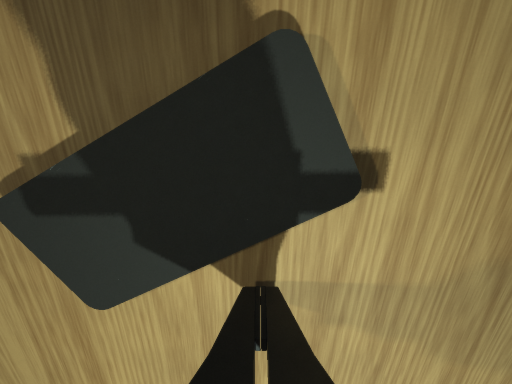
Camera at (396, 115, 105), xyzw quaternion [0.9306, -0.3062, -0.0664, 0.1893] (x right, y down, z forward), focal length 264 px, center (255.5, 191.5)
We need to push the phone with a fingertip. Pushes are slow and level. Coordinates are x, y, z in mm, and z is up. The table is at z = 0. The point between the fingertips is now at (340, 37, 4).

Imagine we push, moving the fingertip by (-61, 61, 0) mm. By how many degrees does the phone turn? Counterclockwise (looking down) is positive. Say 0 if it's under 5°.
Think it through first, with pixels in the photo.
The push goes from (260, 291) to (82, 270).
In the photo, it goes mostly left.
The center of mass is at (176, 196).
The push's line passes below the center of mass.
Pushing left, below the center of mass, turns it clockwise.
Answer: -17
